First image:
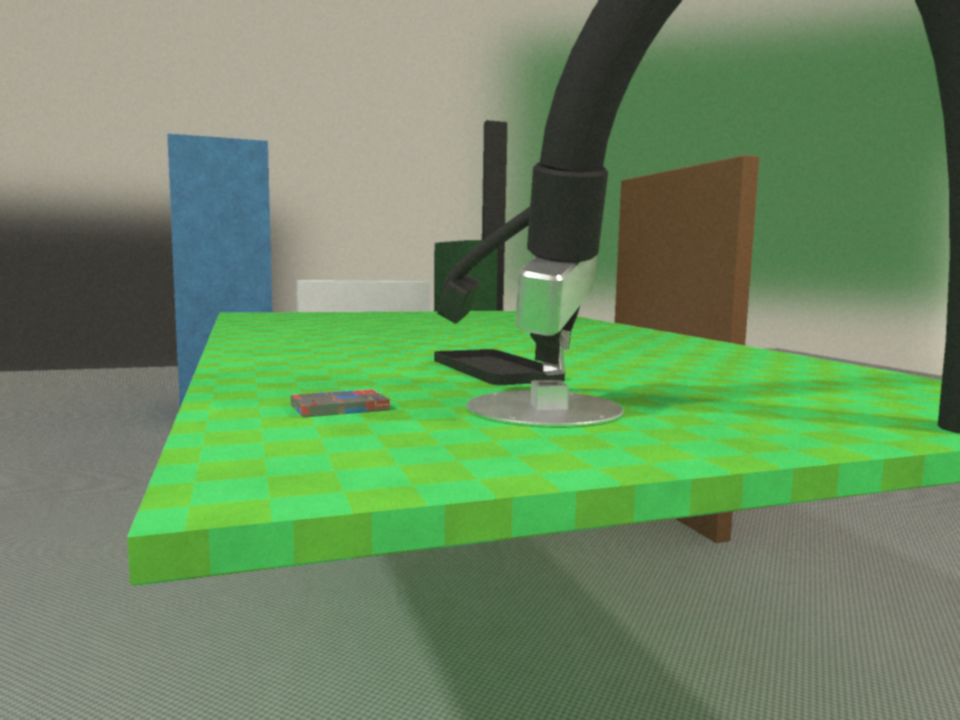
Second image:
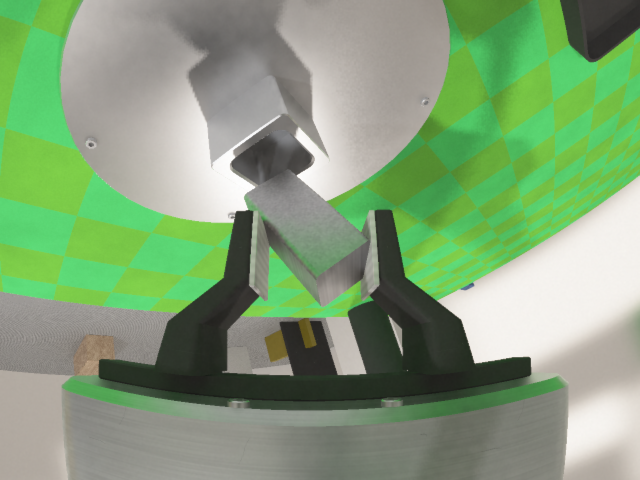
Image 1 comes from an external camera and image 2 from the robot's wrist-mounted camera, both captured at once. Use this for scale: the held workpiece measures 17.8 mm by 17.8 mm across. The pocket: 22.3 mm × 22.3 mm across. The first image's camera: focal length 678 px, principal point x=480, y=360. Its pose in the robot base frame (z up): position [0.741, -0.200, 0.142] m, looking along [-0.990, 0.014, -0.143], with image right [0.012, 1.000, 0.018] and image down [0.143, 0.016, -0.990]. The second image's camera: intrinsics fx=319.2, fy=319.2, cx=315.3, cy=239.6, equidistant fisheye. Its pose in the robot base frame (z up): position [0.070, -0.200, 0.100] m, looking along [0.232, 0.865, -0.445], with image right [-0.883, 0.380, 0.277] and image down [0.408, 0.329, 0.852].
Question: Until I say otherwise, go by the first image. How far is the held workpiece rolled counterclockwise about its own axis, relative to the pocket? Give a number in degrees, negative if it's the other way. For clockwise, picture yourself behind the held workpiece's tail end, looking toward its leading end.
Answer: -29
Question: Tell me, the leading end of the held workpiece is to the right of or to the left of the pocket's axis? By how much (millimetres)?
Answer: 3.8 mm right
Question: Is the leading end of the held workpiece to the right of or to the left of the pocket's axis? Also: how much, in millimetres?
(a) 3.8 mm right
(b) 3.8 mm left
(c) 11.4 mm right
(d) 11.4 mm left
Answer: a
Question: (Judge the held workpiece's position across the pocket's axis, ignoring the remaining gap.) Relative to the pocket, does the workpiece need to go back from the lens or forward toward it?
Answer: Back from the lens, 4.5 mm.
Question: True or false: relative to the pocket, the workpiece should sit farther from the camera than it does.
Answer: True
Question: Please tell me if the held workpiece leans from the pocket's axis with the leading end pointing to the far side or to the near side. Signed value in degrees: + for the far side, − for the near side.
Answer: -23
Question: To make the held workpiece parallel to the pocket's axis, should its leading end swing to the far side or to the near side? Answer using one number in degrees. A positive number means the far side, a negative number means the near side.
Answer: 23
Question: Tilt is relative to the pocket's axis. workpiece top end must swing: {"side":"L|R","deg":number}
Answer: {"side":"R","deg":5}
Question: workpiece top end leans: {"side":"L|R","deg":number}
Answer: {"side":"L","deg":5}
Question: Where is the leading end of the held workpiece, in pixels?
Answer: x=554, y=372
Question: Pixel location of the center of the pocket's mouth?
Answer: x=549, y=383
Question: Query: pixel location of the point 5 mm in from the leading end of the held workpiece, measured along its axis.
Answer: x=553, y=367
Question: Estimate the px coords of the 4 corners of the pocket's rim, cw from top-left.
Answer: x=536, y=381, x=558, y=381, x=563, y=385, x=541, y=385
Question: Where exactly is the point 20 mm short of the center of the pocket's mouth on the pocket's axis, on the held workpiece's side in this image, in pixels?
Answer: x=550, y=362
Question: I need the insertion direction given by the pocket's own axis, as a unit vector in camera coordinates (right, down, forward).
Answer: [-0.02, 0.99, 0.14]
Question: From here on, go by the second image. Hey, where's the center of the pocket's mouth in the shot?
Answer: x=273, y=163
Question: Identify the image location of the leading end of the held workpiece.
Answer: x=272, y=200
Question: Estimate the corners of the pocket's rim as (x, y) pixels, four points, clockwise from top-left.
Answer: x=226, y=166, x=281, y=127, x=316, y=161, x=266, y=192
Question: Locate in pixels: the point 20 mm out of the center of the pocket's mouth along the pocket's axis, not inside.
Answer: x=286, y=210
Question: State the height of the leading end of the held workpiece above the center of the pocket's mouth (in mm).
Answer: 11.6
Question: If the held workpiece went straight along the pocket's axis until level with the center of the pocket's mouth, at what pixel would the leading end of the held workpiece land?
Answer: x=265, y=174
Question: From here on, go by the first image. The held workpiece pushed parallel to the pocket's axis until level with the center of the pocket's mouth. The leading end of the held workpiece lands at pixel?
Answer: x=553, y=384
